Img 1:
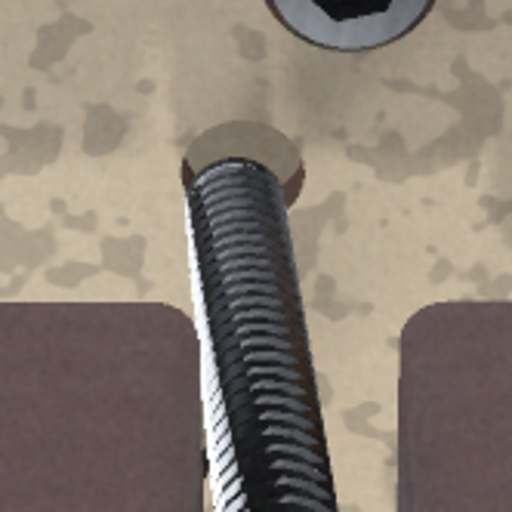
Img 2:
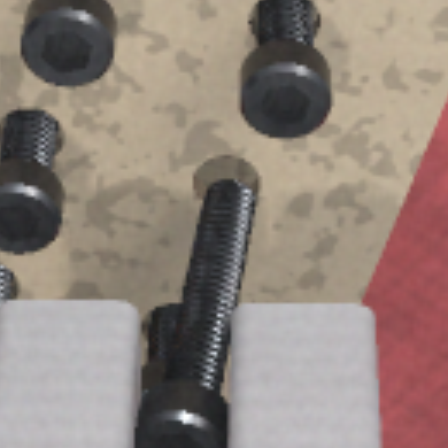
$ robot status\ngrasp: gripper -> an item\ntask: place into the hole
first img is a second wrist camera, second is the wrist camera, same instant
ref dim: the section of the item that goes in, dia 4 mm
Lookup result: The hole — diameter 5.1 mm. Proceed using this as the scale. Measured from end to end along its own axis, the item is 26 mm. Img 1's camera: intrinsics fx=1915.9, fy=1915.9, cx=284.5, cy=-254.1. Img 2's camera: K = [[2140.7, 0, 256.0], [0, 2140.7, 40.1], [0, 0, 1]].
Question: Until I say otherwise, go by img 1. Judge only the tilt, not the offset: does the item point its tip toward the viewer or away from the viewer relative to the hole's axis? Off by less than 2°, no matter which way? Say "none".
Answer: none
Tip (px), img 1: (233, 197)
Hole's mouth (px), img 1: (242, 173)
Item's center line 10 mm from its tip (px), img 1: (255, 360)
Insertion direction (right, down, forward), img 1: [0.01, -0.36, 0.93]
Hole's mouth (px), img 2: (226, 182)
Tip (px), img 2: (230, 198)
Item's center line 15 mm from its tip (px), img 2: (202, 336)
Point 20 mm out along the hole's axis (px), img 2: (220, 367)
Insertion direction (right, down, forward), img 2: [0.01, -0.56, 0.83]
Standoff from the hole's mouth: 1.8 mm
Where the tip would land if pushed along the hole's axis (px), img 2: (230, 183)
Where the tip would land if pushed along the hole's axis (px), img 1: (235, 171)
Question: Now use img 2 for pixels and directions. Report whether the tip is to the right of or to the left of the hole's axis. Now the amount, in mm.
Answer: 0.3 mm right
